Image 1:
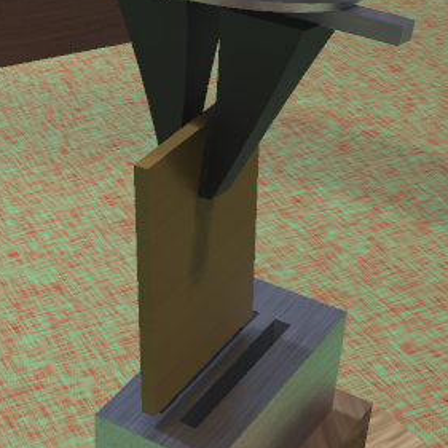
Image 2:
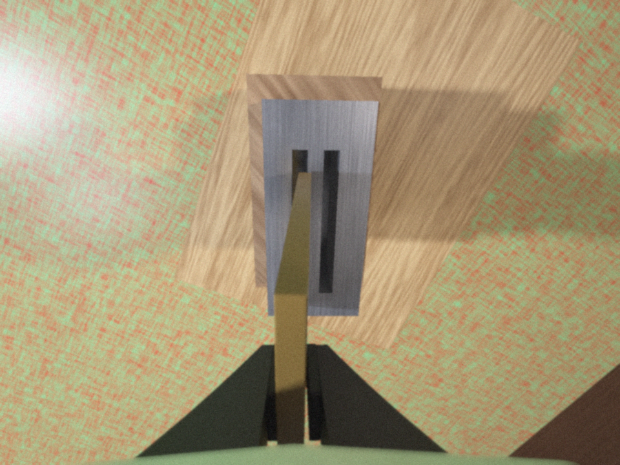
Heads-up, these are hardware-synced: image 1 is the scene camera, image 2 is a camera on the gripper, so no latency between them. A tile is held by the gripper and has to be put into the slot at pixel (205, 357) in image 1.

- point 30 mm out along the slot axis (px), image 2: [299, 256]

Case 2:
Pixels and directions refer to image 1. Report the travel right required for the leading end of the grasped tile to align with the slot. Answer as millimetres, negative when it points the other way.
2

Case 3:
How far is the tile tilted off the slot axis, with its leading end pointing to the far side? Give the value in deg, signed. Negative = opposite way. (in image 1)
-1.1
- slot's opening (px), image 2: [299, 227]

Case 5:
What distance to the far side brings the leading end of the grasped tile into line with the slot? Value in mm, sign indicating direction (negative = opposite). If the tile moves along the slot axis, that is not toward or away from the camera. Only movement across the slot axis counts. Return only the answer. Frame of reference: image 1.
8

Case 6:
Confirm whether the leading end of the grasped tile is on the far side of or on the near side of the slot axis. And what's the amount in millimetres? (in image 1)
near side, 8 mm

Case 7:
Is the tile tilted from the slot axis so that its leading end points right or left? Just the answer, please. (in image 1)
right
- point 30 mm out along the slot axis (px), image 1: [209, 289]
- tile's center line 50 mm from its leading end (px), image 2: [299, 312]
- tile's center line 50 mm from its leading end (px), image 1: [200, 241]
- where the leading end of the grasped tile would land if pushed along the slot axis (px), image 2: [303, 243]
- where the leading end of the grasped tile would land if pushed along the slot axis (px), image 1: [199, 370]
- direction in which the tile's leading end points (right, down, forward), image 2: [0.02, -0.37, 0.93]
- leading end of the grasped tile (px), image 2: [303, 246]
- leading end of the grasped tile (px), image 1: [199, 362]
